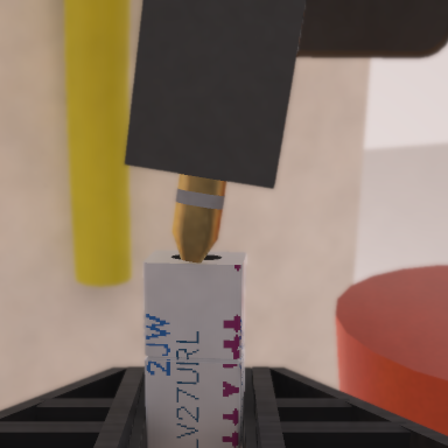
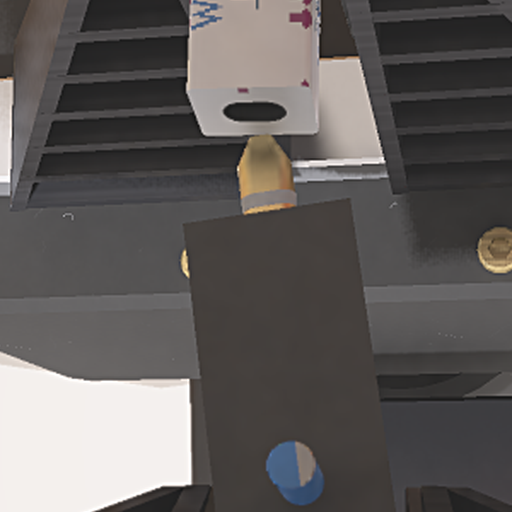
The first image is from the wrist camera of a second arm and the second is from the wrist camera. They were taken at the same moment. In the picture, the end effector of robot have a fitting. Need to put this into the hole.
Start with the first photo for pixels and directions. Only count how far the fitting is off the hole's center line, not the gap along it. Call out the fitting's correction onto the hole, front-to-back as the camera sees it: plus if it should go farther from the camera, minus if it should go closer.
+3.5 mm
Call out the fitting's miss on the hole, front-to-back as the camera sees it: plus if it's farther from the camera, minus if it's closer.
-3.5 mm
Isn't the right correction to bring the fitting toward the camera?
No
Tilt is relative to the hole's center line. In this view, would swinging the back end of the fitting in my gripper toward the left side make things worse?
No
